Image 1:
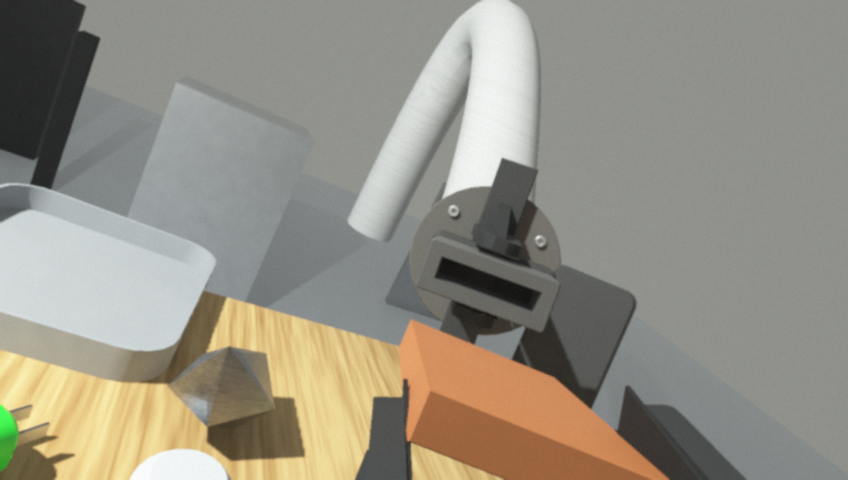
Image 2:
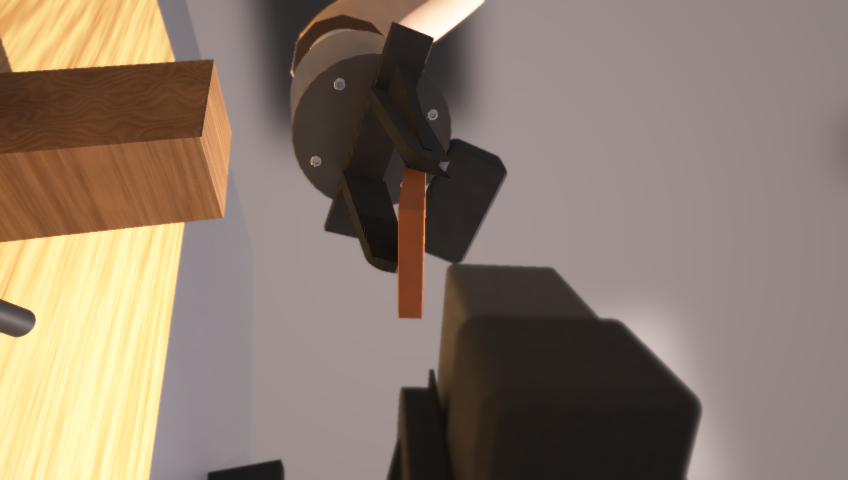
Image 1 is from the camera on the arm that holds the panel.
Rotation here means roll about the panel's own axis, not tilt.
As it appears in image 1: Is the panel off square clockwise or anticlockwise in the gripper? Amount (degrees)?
clockwise, 20°
